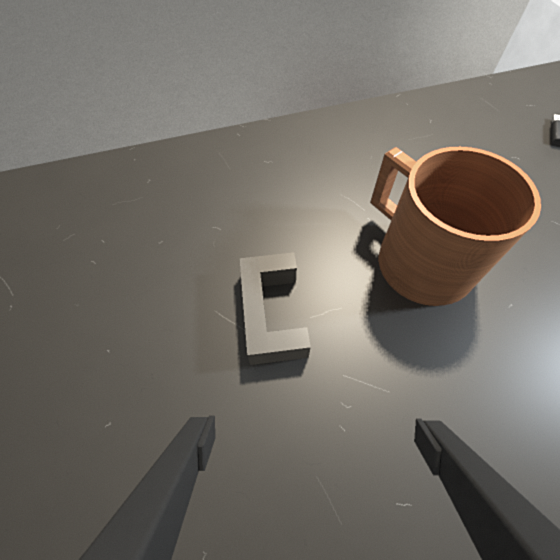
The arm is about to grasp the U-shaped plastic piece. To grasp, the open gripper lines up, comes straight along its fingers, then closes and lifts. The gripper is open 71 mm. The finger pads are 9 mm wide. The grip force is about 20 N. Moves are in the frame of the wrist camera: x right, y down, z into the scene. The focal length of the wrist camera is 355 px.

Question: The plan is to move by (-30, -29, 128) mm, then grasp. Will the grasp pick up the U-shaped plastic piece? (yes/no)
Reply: yes

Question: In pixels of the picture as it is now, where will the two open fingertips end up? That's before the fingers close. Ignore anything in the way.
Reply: (206, 312) and (304, 313)
